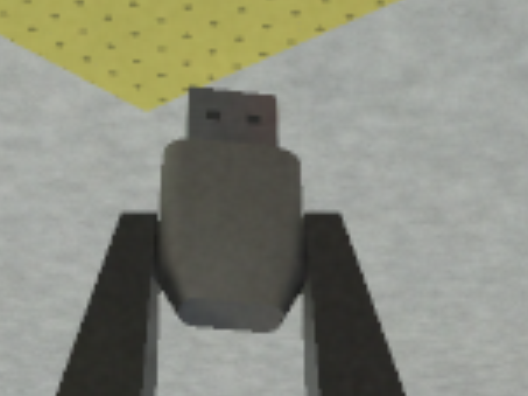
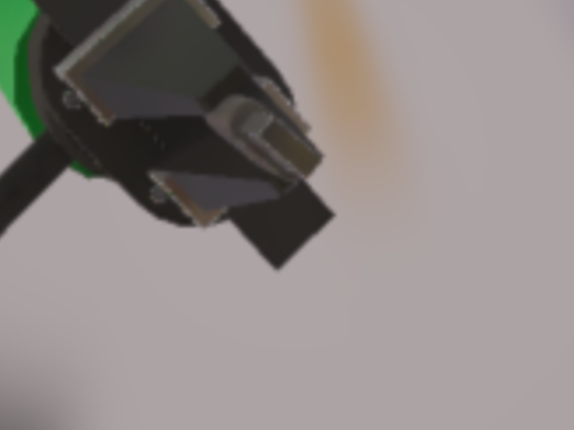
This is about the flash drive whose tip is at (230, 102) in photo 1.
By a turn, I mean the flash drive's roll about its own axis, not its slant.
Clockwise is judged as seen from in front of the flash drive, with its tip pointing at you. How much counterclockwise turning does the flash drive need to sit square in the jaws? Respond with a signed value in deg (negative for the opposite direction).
-8

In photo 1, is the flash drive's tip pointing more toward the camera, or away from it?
Away

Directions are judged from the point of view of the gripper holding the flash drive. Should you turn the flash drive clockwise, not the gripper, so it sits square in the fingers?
No
